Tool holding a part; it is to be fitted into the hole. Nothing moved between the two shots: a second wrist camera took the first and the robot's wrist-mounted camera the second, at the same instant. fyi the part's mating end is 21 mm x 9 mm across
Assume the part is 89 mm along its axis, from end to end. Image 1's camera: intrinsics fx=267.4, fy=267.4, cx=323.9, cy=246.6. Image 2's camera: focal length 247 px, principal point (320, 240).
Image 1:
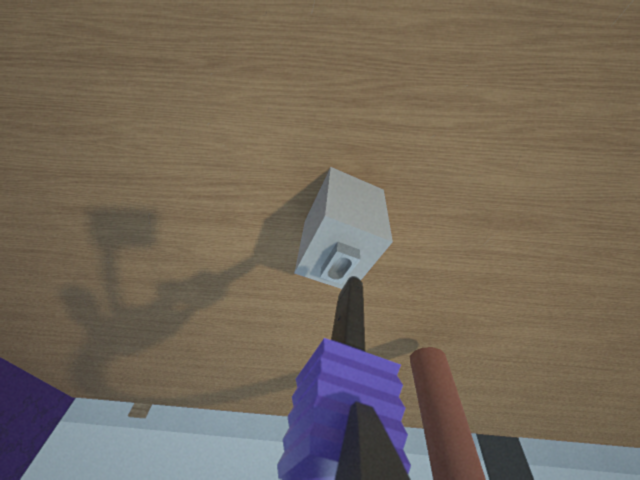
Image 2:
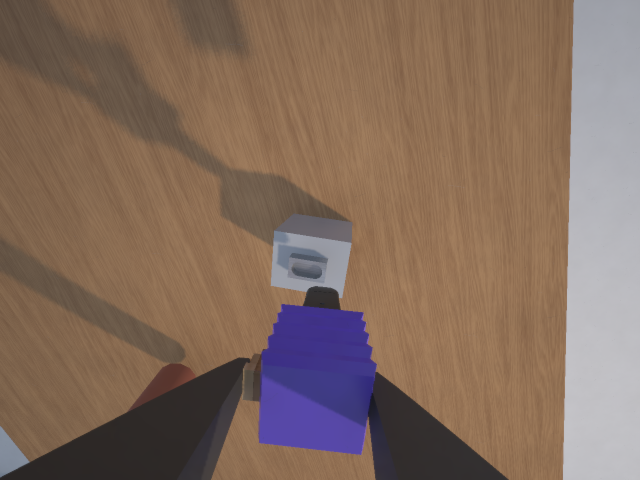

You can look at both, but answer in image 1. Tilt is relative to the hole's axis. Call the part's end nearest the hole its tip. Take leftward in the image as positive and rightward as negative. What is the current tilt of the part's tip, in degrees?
-3°

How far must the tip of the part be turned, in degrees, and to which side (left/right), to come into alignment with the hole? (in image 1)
3 degrees, left

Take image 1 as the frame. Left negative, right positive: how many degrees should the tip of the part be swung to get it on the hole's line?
-3°

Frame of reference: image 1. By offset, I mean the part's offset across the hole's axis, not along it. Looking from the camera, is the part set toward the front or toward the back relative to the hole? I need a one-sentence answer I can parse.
It is set toward the front.

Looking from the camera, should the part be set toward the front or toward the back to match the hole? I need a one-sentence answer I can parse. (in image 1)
It should be set toward the back.

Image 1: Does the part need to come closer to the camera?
No.

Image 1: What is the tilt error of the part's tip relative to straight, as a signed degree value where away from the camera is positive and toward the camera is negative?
+6°

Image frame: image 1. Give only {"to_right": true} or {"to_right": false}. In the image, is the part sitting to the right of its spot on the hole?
{"to_right": true}

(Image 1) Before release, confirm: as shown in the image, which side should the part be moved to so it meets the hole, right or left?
Left

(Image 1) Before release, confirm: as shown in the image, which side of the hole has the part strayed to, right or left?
Right
